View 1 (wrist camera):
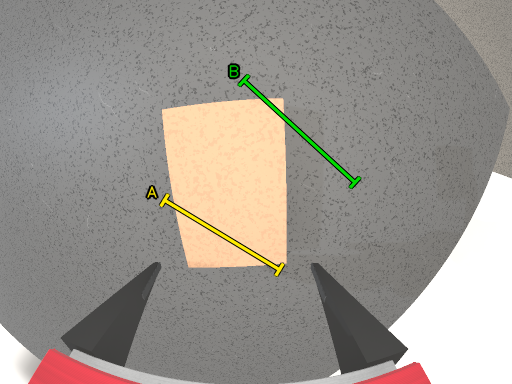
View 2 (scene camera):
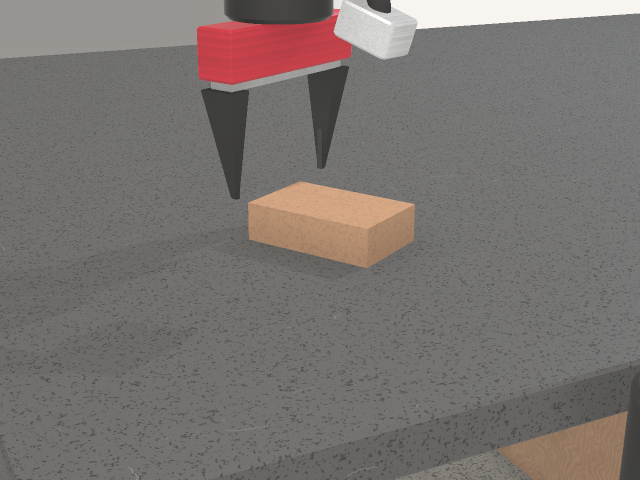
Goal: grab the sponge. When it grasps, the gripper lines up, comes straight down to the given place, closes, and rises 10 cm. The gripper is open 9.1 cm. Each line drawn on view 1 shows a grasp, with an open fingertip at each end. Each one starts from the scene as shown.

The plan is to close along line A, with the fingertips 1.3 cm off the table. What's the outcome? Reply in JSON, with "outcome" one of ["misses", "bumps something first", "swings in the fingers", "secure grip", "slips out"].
{"outcome": "slips out"}

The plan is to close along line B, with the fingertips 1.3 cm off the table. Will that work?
No
